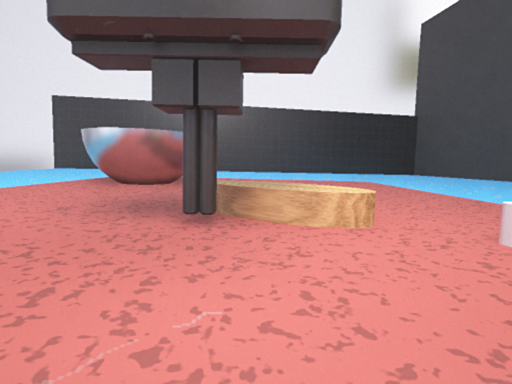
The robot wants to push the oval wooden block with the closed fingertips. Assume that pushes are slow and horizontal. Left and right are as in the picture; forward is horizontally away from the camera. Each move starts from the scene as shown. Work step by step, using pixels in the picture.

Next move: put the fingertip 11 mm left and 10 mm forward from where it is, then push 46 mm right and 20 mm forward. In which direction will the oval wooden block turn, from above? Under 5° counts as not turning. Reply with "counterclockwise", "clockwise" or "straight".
Center of mass: (282, 199)
Path: (181, 209) to (270, 205)
The line of the push goes through the center of mass.
That leaves almost no lever to turn it.
Answer: straight

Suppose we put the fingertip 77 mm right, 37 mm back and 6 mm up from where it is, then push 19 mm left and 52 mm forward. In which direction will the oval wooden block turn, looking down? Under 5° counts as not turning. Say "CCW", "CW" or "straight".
Center of mass: (282, 199)
Path: (401, 220) to (318, 200)
Looking along the push, its line passes 10 mm right of the center of mass.
Pushing on the right turns it counterclockwise.
Answer: CCW

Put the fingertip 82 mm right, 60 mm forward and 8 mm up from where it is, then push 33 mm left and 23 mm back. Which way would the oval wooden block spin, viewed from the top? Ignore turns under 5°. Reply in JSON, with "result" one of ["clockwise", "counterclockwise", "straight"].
Center of mass: (282, 199)
Path: (341, 190) to (294, 192)
The line of the push goes through the center of mass.
That leaves almost no lever to turn it.
Answer: {"result": "straight"}

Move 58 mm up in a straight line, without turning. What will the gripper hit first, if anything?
Path of the gripper's tip: (199, 213) to (200, 85)
Height above the table: 5 mm to 63 mm
Nothing is in the way.
Answer: Nothing

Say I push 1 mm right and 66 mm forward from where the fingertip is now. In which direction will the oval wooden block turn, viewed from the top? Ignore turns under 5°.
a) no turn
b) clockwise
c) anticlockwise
Center of mass: (282, 199)
Path: (199, 213) to (219, 197)
Looking along the push, its line passes 41 mm left of the center of mass.
Pushing on the left turns it clockwise.
Answer: b
